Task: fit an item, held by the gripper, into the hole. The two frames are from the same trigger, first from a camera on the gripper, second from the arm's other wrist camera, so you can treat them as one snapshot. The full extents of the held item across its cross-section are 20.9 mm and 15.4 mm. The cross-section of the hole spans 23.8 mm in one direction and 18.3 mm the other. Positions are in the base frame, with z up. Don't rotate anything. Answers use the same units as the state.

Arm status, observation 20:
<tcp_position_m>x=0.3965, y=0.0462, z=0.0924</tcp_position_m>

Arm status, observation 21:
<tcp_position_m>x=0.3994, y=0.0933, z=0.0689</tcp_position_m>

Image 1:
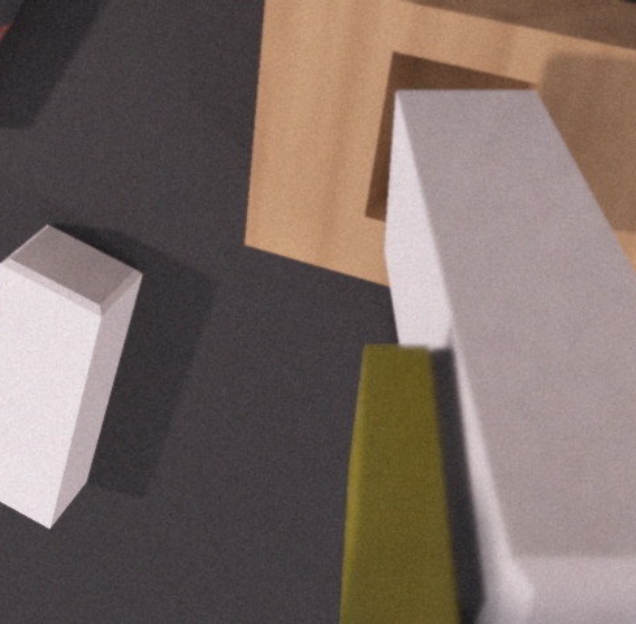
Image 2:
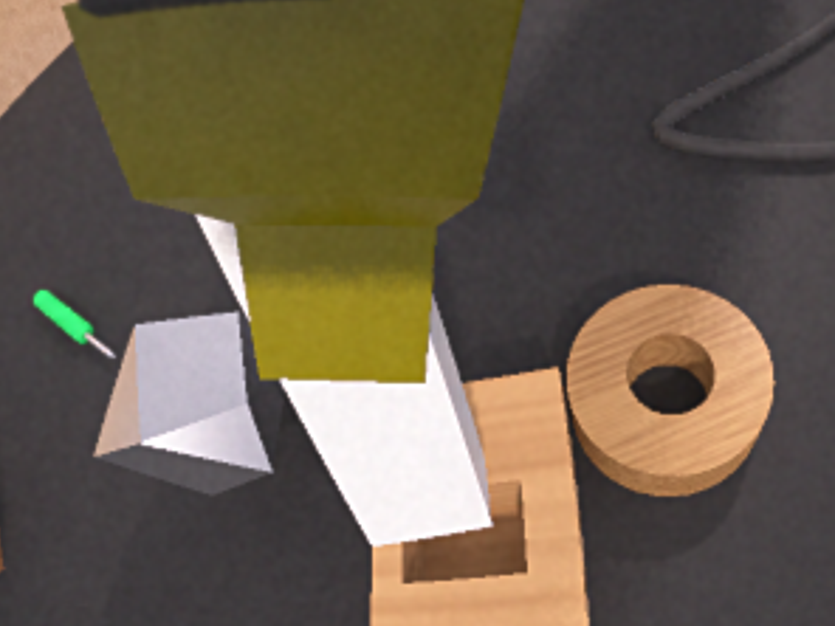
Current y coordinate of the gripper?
0.0933 m

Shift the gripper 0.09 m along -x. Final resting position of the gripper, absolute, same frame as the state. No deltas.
x=0.3094, y=0.0933, z=0.0689

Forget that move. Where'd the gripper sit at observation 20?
x=0.3965, y=0.0462, z=0.0924
